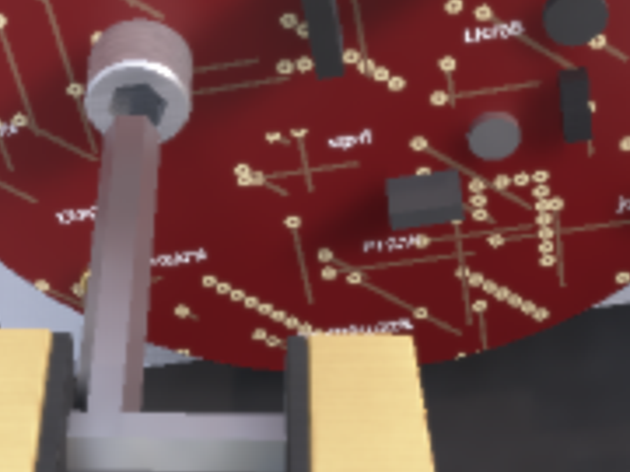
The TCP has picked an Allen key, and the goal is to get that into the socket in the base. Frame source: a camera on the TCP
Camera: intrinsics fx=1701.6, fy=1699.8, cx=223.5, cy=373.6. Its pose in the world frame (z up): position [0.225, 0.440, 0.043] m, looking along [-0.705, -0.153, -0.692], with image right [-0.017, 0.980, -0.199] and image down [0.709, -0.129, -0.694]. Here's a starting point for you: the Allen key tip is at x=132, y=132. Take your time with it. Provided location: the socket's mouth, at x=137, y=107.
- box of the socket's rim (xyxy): [108, 83, 166, 130]
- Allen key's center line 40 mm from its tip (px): x=107, y=409
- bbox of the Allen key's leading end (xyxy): [106, 112, 159, 152]
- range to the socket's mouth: 18.3 cm
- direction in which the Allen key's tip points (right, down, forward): [0.02, -0.70, 0.71]
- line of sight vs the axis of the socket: 36.4°
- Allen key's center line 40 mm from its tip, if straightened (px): x=107, y=411
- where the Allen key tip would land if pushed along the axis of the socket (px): x=135, y=106
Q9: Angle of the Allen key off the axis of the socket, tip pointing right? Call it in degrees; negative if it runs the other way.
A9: 0.0
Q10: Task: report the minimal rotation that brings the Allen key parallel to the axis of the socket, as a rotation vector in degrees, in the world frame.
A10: [0, 0, 0]
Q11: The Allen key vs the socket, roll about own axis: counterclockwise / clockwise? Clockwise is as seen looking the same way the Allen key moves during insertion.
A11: clockwise
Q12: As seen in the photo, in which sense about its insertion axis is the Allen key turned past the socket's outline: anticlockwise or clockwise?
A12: clockwise
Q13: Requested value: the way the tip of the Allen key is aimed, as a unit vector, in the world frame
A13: [-1.00, 0.00, -0.01]
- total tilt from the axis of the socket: 0.3°
